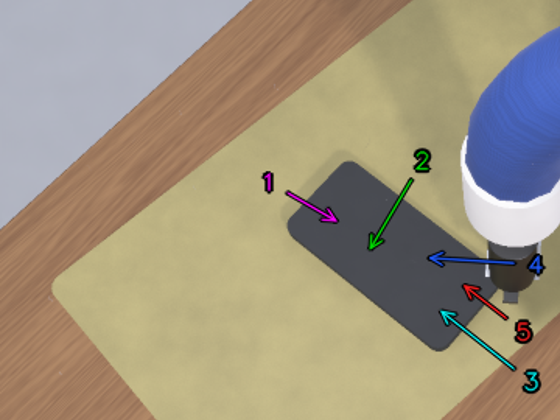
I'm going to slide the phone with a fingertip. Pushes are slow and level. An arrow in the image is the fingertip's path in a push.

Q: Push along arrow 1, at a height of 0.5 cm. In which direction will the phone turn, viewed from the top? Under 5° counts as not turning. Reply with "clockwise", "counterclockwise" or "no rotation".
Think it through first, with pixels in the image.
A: The push goes from (287, 192) to (335, 220).
In the image, it goes mostly right.
The center of mass is at (392, 253).
The push's line passes through the center of mass.
Pushing right, through the center of mass, slides it with almost no turn.
Answer: no rotation
